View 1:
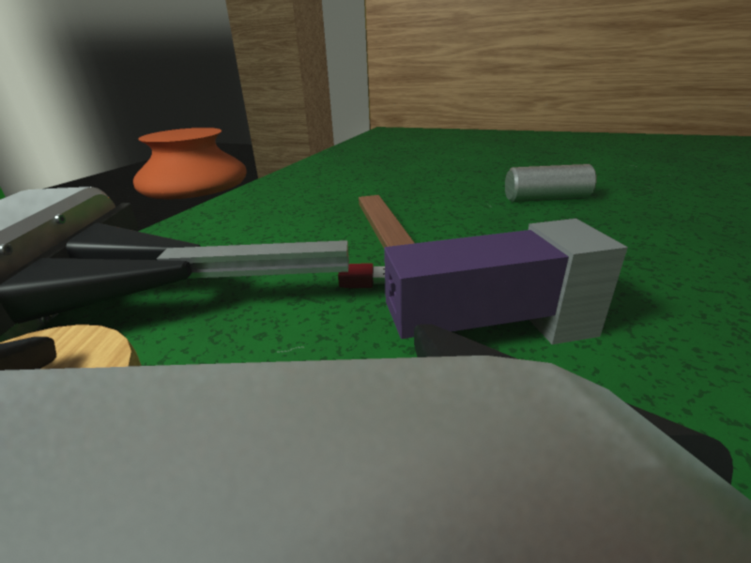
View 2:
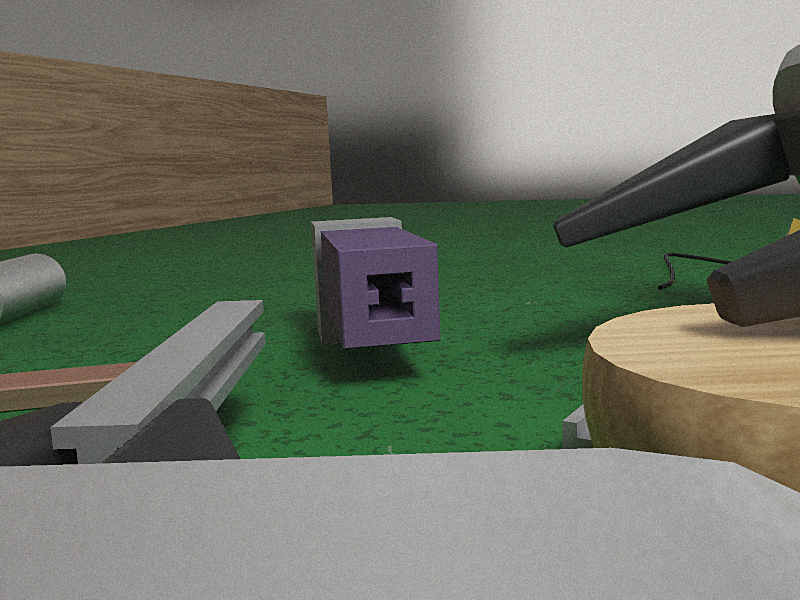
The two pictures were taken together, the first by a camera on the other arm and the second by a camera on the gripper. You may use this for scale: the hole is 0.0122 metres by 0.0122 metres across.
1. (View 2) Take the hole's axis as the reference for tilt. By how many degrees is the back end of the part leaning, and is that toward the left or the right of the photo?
10°, toward the left.

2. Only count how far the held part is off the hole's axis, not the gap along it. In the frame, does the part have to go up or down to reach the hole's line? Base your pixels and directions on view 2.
It has to go up in the frame.

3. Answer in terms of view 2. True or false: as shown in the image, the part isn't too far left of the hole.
False

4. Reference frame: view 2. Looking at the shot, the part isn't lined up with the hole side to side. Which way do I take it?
Right
